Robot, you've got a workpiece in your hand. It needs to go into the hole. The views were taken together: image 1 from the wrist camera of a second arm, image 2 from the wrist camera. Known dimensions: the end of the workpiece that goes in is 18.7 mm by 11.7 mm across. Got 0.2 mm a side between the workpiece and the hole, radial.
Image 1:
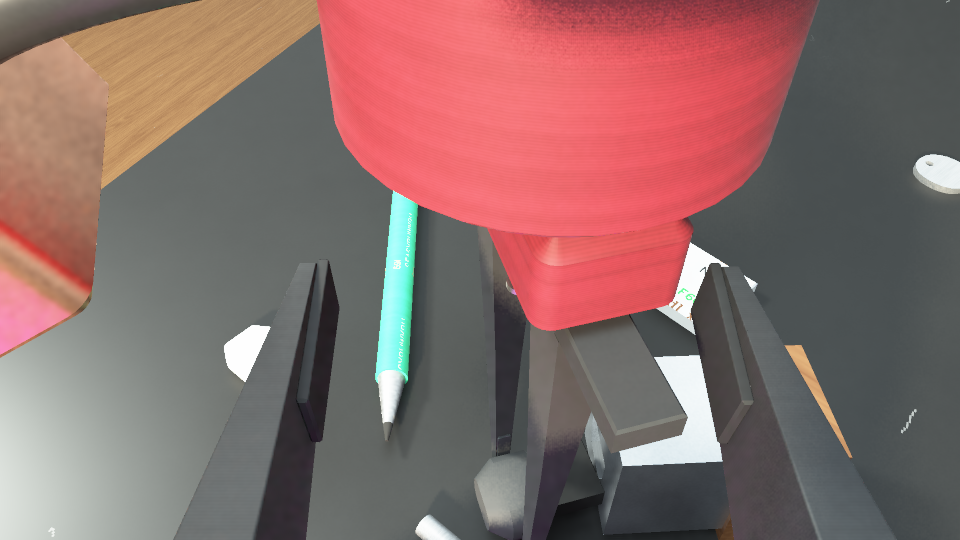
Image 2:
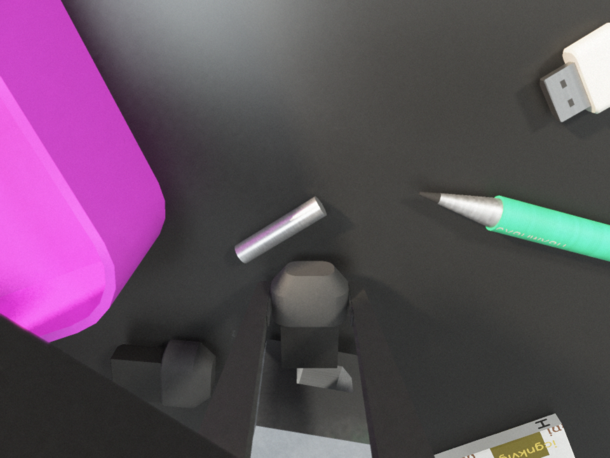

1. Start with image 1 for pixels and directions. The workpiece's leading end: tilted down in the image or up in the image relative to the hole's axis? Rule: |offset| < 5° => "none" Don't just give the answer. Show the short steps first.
Leading end at [591, 475]
30 mm back along its center line: [498, 499]
If it were straight, that would be at [493, 479]
The difference has a component of 20.0 px down in the image
At about 3.43 px/mm, that's 20.0 / 3.43 = 5.8 mm
Its back end leans asin(5.8 / 30) = 11° that way, so its leading end points up in the image
Answer: Up
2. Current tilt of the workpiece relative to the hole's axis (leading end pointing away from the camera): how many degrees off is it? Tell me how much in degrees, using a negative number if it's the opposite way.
6
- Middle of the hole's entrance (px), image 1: [597, 449]
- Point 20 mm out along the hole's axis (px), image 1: [532, 452]
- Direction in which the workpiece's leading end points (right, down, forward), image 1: [0.96, -0.19, 0.21]
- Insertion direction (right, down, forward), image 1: [1.00, -0.03, 0.06]
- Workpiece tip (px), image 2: [309, 357]
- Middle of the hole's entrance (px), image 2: [324, 375]
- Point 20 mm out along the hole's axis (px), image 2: [339, 328]
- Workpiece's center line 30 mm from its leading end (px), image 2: [309, 282]
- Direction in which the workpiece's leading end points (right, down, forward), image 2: [0.00, 0.91, 0.41]
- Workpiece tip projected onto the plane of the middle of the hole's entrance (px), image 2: [308, 362]
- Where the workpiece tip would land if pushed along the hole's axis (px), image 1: [598, 474]
